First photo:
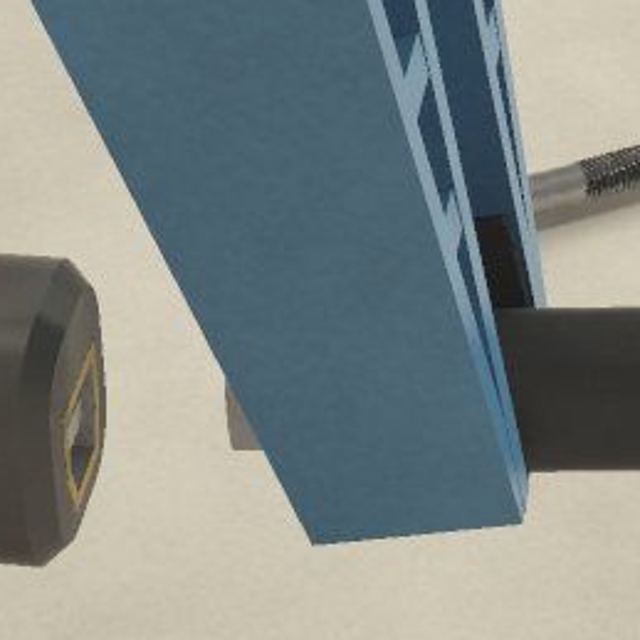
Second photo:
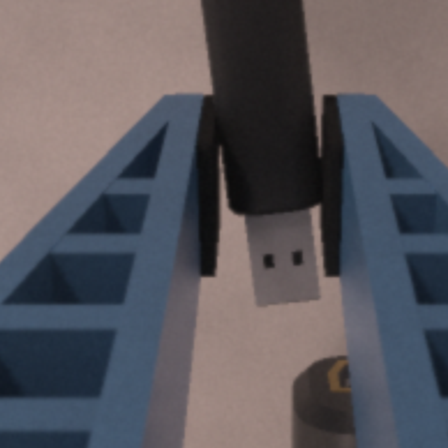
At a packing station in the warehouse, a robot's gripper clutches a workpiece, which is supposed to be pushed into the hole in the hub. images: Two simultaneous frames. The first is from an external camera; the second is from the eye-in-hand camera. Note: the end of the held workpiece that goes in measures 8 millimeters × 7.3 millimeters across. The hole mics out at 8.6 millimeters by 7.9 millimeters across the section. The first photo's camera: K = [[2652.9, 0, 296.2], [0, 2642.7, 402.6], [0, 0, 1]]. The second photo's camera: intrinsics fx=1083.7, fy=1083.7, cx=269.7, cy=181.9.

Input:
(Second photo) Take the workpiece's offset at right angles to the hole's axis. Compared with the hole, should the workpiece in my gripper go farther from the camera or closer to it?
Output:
It should go closer to the camera.
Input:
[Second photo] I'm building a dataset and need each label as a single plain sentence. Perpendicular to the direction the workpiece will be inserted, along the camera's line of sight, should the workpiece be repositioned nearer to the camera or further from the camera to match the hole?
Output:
It should be repositioned nearer to the camera.
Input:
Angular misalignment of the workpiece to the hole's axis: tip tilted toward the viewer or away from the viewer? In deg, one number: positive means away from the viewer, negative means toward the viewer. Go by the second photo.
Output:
2
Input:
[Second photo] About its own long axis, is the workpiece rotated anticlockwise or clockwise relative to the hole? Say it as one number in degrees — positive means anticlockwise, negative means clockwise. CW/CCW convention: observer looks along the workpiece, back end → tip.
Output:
-1
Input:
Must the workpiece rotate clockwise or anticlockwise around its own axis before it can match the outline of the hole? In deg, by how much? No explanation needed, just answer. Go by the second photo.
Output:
Anticlockwise, 1°
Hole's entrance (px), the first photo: (82, 431)
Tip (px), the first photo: (230, 394)
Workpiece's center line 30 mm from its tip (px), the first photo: (600, 389)
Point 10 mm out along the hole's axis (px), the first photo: (208, 441)
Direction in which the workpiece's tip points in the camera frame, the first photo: [-1.00, 0.01, 0.07]
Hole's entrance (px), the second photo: (372, 375)
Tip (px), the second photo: (287, 293)
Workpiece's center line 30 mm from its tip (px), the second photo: (259, 57)
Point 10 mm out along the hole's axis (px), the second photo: (373, 299)
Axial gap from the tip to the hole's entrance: 9.7 mm
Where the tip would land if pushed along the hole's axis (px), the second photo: (288, 366)
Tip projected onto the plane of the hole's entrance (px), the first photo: (113, 385)
